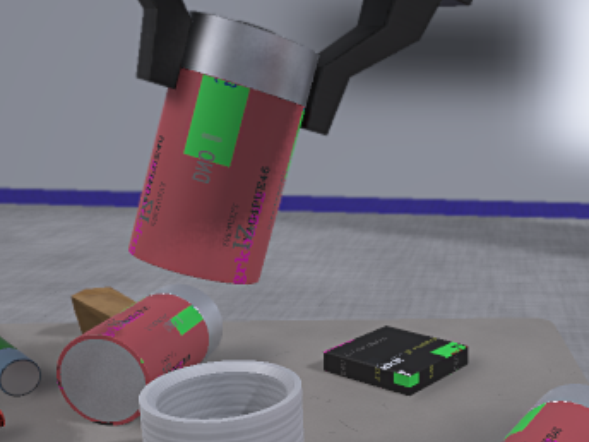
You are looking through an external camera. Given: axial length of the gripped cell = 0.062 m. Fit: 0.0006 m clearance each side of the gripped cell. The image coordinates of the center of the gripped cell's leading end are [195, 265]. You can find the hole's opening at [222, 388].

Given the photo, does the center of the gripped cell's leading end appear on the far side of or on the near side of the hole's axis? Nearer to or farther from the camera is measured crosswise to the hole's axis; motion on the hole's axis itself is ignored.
far side

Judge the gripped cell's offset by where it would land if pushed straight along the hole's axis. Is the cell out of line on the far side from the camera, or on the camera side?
On the far side from the camera, 2.1 mm.

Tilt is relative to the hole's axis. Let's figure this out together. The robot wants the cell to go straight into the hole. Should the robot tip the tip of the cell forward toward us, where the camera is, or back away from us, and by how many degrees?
Back away from us, 4 degrees.

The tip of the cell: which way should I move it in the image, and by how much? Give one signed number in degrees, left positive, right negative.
-18°

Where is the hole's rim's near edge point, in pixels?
[224, 414]

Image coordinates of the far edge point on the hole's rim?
[220, 366]

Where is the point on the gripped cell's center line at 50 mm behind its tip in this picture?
[243, 76]

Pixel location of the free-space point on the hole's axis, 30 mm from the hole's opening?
[214, 281]

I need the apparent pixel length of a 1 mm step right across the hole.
3.9

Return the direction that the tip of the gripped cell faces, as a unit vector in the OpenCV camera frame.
[-0.29, 0.95, 0.12]

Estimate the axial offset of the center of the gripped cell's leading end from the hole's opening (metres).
0.0341 m

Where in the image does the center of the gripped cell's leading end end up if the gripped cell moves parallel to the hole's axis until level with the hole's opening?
[204, 387]

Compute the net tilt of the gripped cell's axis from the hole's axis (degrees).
18°
